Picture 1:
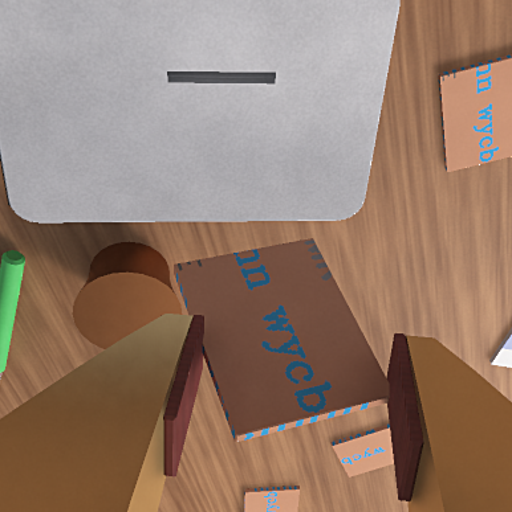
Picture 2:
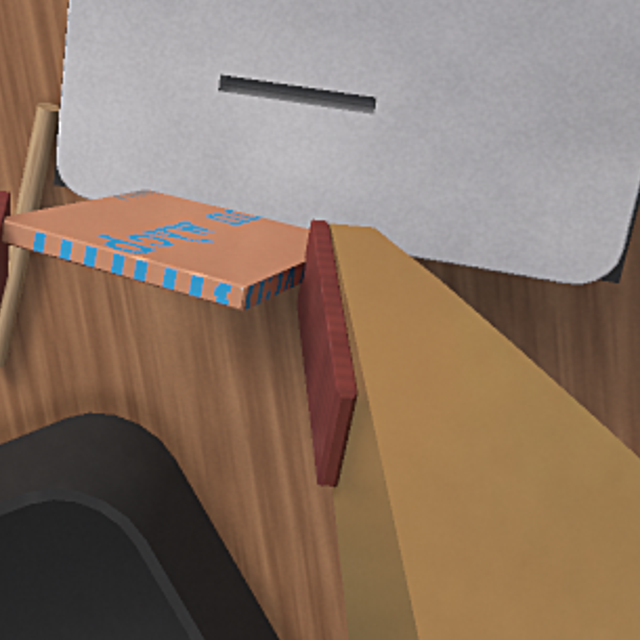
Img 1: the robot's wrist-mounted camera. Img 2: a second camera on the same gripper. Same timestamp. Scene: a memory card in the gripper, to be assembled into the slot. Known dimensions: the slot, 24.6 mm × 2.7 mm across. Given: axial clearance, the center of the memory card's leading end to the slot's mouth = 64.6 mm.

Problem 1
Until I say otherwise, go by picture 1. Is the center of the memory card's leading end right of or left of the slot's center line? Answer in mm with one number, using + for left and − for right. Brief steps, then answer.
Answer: Leading end at [244, 254], slot at [221, 77]
Gap along the axis ≈ 64.6 mm
Pushed straight in, it lands at [220, 84]
Its miss has a component of 2.1 px left
Scale that way ≈ 4.38 px/mm
Offset = 2.1 / 4.38 = 0.5 mm
=> 0.5
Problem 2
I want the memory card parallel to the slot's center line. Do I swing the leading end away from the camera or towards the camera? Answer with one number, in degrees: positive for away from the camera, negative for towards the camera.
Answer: 13
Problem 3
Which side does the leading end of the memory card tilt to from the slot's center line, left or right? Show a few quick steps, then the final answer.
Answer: Leading end at [244, 254]
30 mm back along its center line: [311, 406]
If it were straight, that would be at [262, 388]
The difference has a component of 47.2 px right
At about 7.26 px/mm, that's 47.2 / 7.26 = 6.5 mm
Its tail end leans asin(6.5 / 30) = 13° that way, so its leading end points left
=> Left
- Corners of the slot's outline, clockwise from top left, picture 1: [167, 71], [276, 72], [275, 83], [167, 82]
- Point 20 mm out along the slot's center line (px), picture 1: [227, 118]
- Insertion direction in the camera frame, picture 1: [-0.08, -0.65, 0.76]
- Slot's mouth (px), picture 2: [296, 94]
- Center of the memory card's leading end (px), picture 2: [244, 222]
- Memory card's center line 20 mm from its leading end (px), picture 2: [170, 245]
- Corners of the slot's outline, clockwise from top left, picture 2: [220, 74], [377, 97], [374, 114], [218, 91]
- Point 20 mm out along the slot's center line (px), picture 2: [283, 128]
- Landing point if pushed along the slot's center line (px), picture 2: [299, 83]
